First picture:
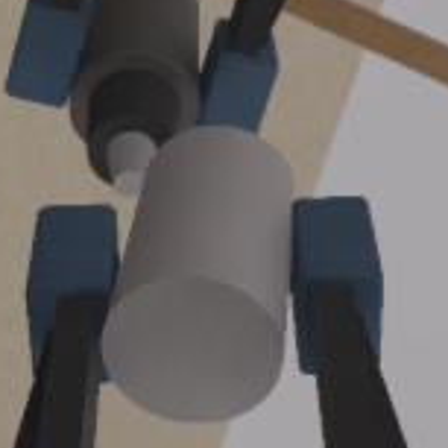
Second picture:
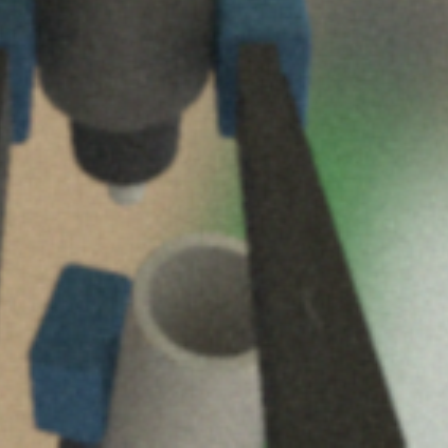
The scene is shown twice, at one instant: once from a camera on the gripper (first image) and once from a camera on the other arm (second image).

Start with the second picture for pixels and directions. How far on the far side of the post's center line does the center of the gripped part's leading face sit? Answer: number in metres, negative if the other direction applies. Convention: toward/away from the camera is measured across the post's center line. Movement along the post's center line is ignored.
-0.007
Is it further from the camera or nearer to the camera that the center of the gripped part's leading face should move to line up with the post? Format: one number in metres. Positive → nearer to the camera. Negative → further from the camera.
-0.007
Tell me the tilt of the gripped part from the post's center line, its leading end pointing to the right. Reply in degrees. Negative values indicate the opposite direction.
6.8
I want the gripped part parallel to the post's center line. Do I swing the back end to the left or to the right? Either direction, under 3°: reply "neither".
Right
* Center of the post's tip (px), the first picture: (129, 184)
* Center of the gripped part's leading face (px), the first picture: (220, 190)
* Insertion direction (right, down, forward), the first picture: [-0.06, -0.42, 0.90]
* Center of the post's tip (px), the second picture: (126, 192)
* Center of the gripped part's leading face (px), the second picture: (213, 299)
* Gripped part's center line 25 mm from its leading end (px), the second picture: (184, 433)
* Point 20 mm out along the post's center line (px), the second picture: (127, 308)
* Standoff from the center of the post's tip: 0.009 m
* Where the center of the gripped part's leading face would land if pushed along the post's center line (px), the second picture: (214, 245)
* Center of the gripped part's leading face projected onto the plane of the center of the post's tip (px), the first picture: (218, 151)
